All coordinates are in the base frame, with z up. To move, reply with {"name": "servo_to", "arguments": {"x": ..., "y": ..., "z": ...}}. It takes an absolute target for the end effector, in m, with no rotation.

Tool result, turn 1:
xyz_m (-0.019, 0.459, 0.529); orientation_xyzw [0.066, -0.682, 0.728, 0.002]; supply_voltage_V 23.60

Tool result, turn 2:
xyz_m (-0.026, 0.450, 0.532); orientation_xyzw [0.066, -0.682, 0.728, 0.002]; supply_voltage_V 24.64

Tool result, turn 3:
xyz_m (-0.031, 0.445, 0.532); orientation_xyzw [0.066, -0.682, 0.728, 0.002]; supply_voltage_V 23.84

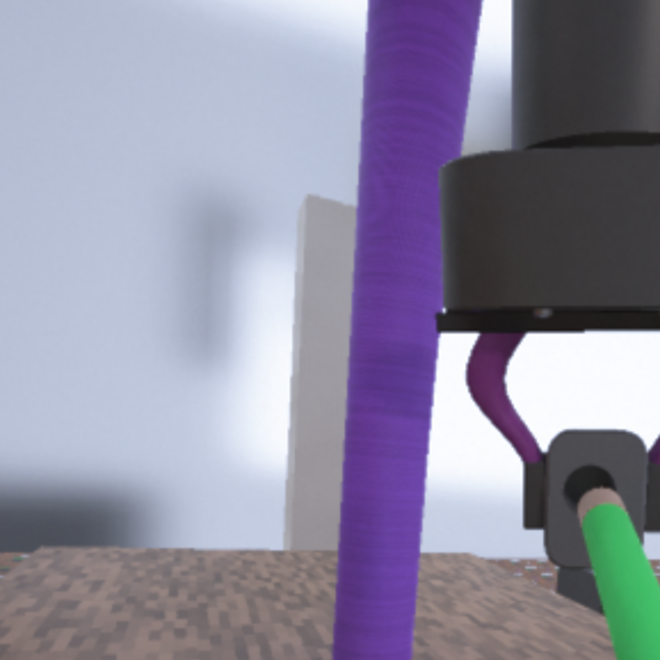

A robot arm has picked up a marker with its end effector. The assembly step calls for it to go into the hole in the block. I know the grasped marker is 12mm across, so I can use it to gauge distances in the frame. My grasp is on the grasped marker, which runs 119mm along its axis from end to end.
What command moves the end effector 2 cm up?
{"name": "servo_to", "arguments": {"x": -0.031, "y": 0.445, "z": 0.552}}
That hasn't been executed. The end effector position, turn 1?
(-0.019, 0.459, 0.529)
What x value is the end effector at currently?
-0.031 m
